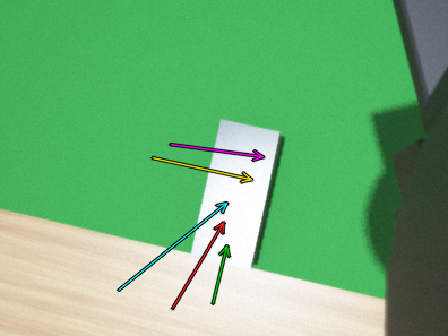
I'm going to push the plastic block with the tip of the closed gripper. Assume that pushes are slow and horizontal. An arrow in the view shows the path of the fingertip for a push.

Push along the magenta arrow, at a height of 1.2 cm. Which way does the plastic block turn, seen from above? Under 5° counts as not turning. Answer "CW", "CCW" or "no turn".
CW
